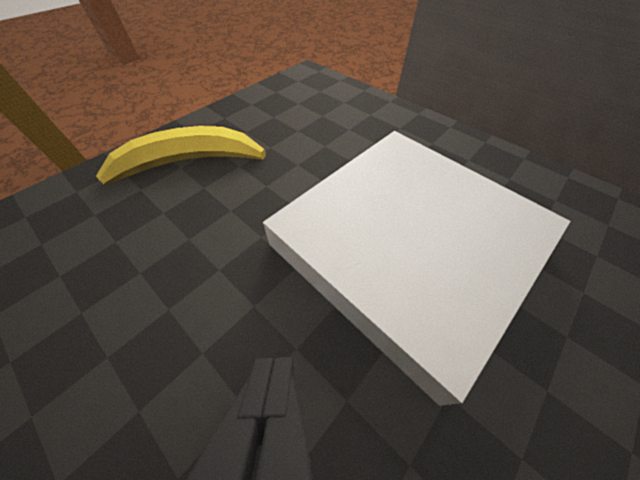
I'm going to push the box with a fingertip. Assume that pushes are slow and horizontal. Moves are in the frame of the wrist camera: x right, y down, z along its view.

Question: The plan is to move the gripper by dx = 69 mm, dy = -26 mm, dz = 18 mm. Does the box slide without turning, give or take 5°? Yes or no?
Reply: No

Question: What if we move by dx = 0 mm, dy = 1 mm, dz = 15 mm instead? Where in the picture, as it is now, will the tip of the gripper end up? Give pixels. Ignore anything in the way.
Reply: [279, 358]

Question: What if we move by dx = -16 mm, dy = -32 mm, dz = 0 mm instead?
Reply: [244, 309]

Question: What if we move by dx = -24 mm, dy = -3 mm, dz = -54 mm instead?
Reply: [170, 443]

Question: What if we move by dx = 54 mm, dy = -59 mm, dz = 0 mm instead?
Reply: [377, 257]
